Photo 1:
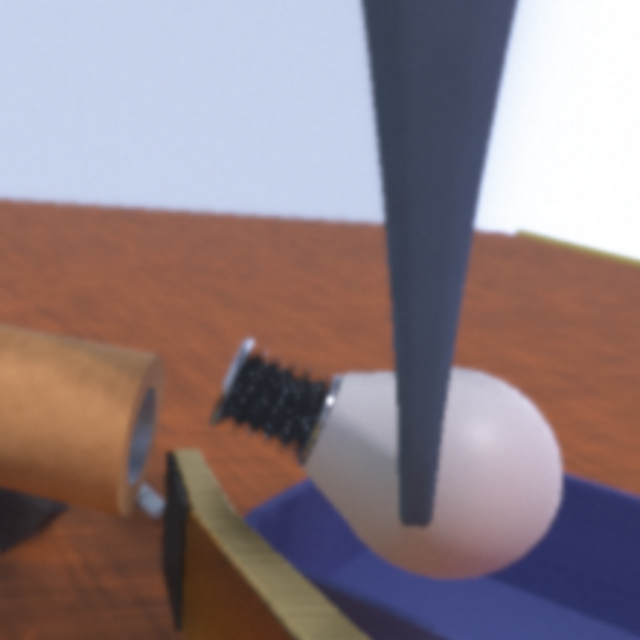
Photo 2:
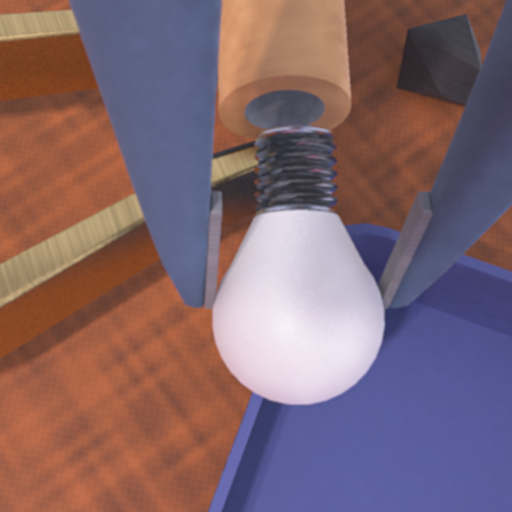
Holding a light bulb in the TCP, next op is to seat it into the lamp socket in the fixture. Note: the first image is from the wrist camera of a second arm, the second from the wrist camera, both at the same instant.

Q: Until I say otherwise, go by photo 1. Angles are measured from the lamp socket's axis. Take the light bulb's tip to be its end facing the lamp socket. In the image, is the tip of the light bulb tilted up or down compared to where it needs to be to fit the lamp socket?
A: up

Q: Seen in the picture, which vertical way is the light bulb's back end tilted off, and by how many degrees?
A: Down, 11.7°

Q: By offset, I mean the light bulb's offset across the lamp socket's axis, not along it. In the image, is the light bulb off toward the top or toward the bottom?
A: Top

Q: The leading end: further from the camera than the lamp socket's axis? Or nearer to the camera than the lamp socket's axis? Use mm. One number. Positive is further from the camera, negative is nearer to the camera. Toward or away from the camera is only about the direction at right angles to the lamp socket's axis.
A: -4.1

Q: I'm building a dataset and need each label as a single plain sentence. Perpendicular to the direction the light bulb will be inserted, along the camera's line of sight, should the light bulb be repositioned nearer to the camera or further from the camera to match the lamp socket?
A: It should be repositioned further from the camera.
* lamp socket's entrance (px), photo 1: (142, 435)
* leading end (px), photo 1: (227, 381)
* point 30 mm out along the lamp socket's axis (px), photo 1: (313, 473)
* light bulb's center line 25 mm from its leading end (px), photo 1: (368, 441)
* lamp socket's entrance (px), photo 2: (284, 111)
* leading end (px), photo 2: (295, 136)
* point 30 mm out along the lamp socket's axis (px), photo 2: (289, 236)
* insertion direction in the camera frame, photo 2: [0.00, -0.95, 0.31]
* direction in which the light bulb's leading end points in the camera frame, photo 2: [0.00, -1.00, 0.10]
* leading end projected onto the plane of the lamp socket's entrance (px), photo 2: (292, 79)
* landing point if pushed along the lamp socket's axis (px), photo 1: (152, 366)
